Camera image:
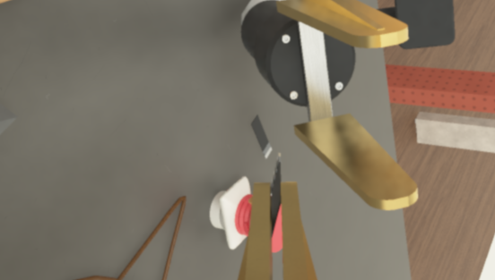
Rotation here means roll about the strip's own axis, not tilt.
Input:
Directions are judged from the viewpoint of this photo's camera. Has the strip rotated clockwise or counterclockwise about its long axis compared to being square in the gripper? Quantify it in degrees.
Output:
14° clockwise

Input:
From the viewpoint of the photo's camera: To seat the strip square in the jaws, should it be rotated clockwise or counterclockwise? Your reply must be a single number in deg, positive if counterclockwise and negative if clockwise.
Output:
14

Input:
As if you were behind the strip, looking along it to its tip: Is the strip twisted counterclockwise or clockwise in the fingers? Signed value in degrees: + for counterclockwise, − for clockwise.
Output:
-14
